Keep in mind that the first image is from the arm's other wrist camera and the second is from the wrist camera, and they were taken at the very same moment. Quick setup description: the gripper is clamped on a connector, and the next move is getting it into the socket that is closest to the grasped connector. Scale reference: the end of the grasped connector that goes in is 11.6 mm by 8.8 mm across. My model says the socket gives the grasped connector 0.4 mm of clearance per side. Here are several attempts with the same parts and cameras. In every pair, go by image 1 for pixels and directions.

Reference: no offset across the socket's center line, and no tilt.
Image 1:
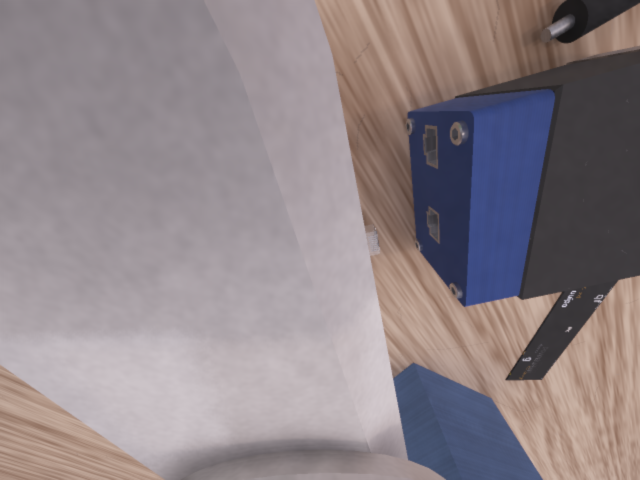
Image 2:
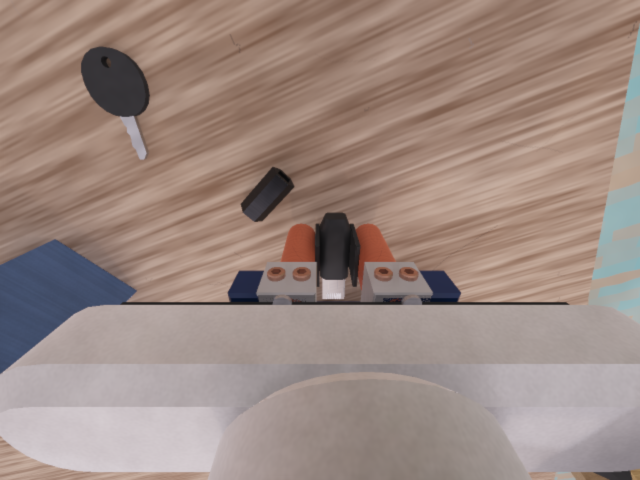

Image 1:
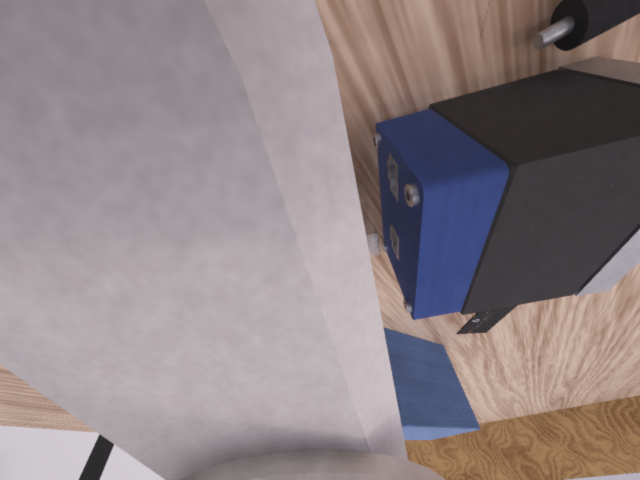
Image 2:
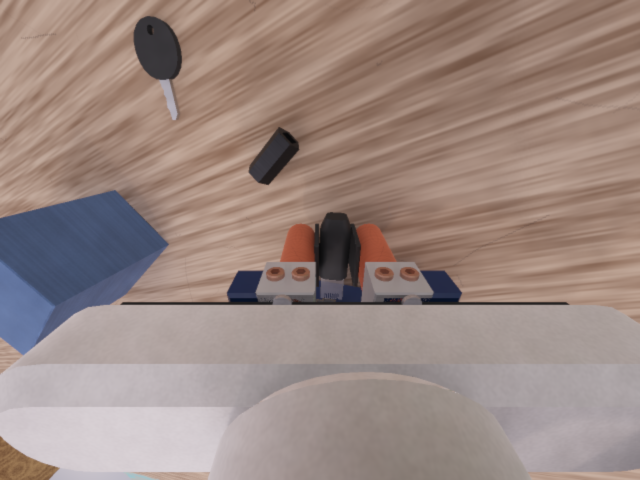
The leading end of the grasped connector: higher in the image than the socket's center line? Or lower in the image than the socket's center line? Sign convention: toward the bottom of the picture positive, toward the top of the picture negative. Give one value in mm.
-3
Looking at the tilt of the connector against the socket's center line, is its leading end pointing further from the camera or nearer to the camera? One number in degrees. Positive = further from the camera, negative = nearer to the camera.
2.4
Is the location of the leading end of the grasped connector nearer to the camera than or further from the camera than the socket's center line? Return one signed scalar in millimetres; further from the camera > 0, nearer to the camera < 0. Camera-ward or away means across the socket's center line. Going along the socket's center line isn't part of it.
0
